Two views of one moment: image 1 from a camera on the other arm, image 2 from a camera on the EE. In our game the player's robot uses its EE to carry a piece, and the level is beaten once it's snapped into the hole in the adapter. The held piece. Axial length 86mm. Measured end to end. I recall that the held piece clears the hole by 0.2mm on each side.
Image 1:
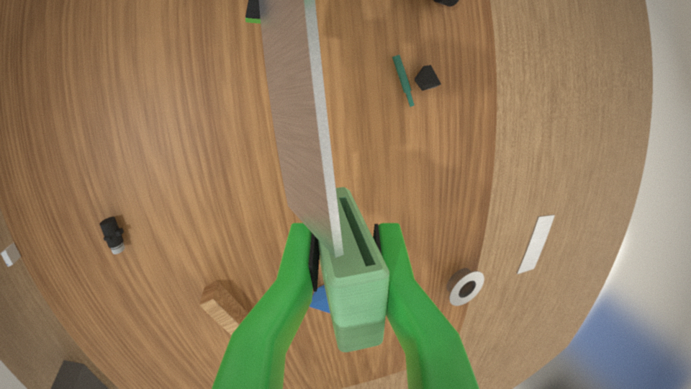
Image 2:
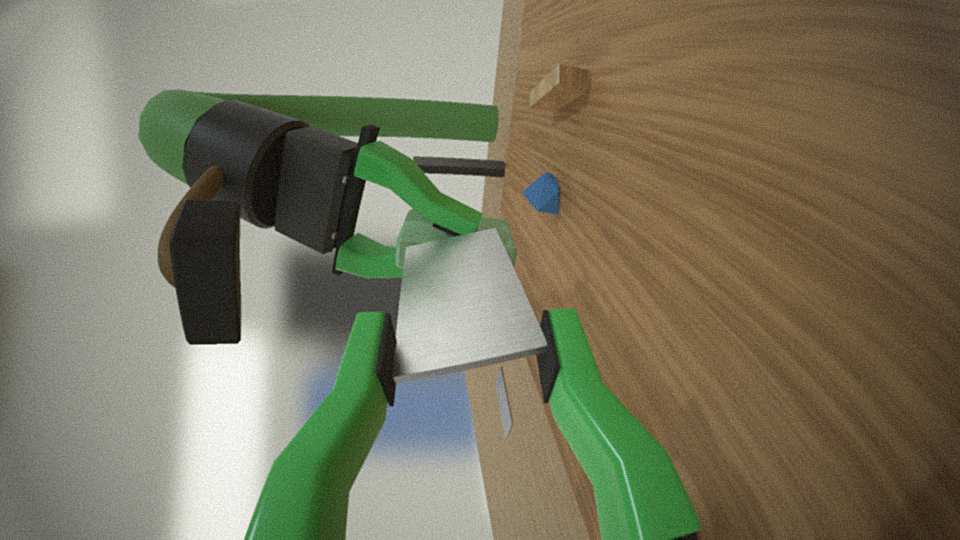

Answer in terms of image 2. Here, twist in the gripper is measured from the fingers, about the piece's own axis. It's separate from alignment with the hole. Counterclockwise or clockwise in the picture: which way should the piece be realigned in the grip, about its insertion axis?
clockwise
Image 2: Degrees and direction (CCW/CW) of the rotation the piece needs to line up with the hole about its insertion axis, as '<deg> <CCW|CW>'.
18 CW
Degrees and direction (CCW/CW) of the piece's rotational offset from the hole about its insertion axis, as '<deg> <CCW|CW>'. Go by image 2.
18 CCW
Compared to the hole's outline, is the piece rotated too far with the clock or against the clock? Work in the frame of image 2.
against
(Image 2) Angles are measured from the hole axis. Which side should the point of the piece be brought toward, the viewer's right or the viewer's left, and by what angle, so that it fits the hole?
The viewer's right, 5°
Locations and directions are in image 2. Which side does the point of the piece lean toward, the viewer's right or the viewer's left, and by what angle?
The viewer's left, 5°
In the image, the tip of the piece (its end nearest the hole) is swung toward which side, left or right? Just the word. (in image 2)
left
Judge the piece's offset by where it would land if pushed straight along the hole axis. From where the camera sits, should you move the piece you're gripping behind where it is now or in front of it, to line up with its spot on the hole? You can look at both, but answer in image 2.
Behind
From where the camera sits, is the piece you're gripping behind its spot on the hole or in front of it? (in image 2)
In front
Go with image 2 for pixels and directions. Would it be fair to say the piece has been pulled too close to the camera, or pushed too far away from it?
pulled
